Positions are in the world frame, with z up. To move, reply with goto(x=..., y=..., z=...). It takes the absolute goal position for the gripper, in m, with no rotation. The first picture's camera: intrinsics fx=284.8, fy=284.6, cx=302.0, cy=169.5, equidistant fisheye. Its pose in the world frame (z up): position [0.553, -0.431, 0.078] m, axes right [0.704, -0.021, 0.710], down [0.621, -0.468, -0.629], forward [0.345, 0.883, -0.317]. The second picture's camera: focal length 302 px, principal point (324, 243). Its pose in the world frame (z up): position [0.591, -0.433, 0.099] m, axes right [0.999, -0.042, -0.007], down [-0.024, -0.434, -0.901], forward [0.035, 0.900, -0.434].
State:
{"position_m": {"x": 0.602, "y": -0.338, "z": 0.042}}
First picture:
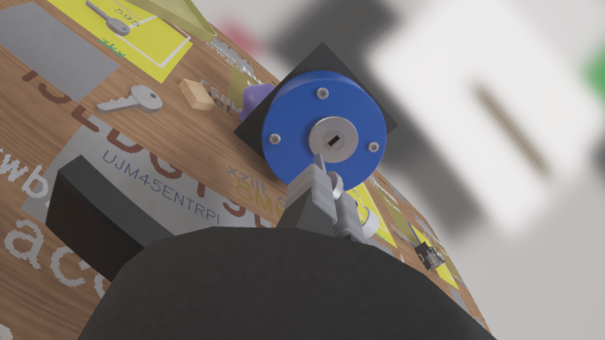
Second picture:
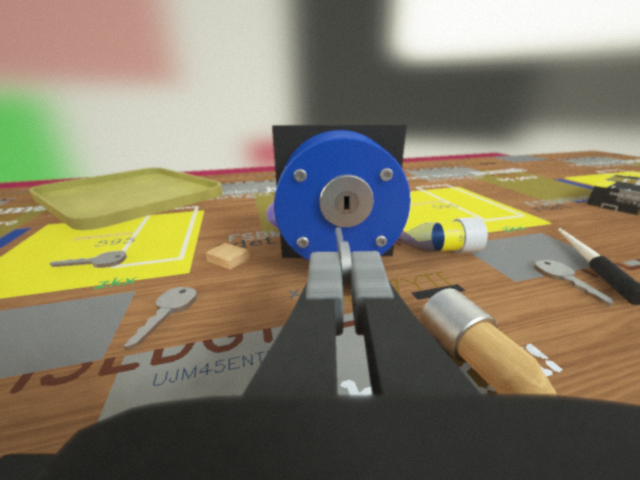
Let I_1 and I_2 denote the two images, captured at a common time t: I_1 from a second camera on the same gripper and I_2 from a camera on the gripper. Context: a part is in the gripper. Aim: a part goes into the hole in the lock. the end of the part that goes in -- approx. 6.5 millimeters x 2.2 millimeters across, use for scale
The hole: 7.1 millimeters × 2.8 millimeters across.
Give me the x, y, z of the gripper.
{"x": 0.602, "y": -0.338, "z": 0.042}
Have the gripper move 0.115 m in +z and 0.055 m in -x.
goto(x=0.547, y=-0.338, z=0.157)
